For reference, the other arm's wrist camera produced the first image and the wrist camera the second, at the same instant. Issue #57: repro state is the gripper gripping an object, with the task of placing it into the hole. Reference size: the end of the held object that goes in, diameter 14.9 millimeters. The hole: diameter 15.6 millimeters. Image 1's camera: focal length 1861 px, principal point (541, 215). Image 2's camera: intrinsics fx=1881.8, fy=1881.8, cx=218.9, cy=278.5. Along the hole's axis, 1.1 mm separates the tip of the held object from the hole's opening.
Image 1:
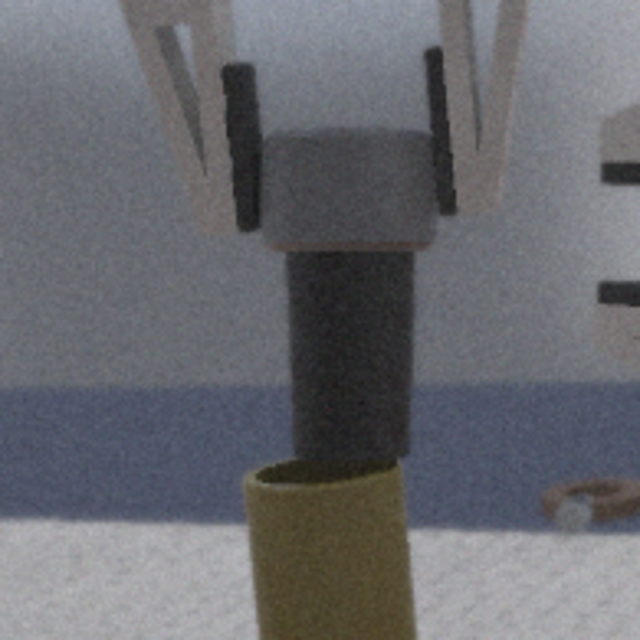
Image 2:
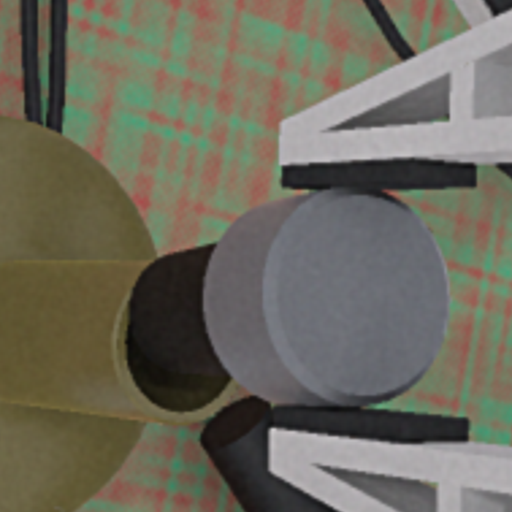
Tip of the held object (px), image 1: (352, 456)
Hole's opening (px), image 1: (322, 469)
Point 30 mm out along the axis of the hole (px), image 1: (297, 214)
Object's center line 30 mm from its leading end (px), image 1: (350, 200)
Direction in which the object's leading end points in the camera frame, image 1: [0.01, 1.00, -0.03]
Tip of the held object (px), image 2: (184, 312)
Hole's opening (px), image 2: (184, 343)
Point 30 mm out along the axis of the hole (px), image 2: (351, 355)
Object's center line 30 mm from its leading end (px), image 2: (321, 299)
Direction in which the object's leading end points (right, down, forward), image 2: [-0.47, 0.06, 0.88]
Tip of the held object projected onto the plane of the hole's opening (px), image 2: (178, 312)
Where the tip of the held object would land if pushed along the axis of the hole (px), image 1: (352, 465)
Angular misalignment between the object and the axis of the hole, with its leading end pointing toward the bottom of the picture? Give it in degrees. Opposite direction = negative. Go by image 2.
4
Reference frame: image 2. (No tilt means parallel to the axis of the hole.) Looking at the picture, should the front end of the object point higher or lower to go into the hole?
higher
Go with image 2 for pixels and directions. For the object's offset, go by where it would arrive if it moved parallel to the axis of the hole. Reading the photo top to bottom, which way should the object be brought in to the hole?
Toward the bottom
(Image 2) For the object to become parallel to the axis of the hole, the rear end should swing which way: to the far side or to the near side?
Far side
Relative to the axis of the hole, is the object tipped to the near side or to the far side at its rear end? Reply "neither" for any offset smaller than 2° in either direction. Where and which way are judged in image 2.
Near side
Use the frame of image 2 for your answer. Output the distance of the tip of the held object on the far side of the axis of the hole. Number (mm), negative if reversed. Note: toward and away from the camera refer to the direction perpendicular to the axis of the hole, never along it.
-1
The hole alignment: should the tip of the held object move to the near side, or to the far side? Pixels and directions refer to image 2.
Far side
